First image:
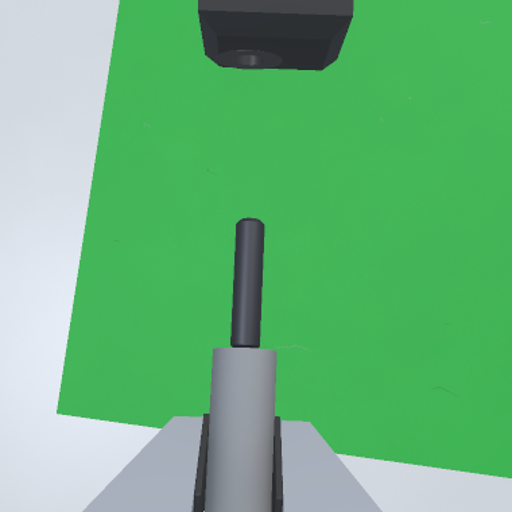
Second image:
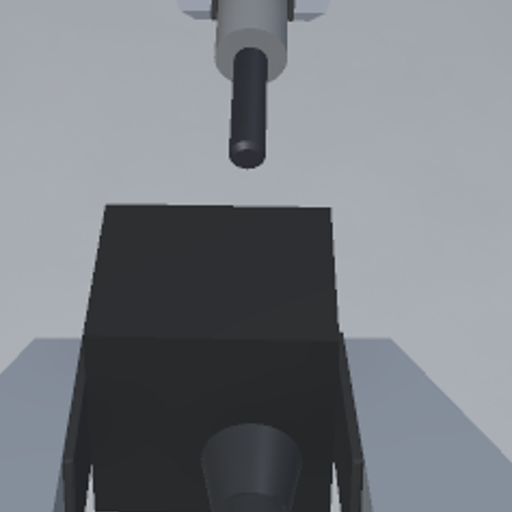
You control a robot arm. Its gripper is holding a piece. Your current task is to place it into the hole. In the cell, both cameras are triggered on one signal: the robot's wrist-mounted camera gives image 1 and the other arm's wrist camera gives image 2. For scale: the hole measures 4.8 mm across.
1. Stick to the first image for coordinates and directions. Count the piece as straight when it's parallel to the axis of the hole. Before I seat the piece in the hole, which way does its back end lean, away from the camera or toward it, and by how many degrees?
Toward the camera, by 7 degrees.

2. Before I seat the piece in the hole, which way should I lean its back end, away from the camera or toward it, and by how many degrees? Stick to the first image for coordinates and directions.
Away from the camera, by 7 degrees.

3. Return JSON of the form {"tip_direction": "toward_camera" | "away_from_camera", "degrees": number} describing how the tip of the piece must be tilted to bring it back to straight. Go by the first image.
{"tip_direction": "toward_camera", "degrees": 7}

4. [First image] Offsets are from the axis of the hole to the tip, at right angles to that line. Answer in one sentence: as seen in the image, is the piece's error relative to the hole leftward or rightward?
Its error is rightward.

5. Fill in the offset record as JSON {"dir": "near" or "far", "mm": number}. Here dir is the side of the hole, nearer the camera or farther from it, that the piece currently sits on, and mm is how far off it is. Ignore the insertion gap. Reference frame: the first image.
{"dir": "near", "mm": 0.8}
